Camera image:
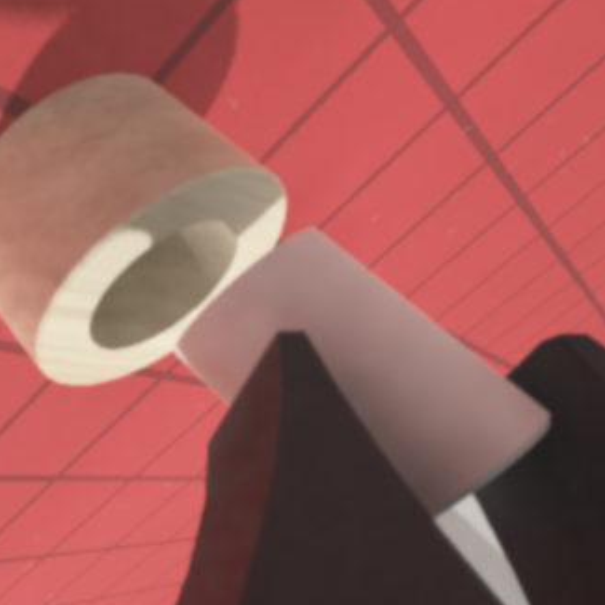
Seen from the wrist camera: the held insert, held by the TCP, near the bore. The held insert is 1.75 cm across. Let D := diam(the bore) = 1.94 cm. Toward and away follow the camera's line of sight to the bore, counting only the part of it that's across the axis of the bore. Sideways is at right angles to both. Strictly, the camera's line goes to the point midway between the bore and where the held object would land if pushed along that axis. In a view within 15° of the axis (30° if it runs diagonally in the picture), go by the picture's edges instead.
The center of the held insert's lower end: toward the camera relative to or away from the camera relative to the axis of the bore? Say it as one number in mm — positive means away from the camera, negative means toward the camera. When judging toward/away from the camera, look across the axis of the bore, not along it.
-4.6

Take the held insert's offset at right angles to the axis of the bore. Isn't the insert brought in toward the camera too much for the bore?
Yes

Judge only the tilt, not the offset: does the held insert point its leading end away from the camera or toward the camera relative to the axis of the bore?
Toward

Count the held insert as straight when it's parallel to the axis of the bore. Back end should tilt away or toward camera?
toward
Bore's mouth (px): (163, 289)
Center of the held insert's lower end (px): (244, 294)
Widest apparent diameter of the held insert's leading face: 188 px
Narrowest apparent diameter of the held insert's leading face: 32 px
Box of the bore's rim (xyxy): [89, 221, 237, 349]
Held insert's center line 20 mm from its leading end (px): (430, 461)
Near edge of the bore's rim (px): (132, 261)
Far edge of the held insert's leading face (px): (252, 306)
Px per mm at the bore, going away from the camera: 4.0
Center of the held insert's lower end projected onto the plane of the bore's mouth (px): (188, 242)
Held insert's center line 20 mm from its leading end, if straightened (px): (424, 463)
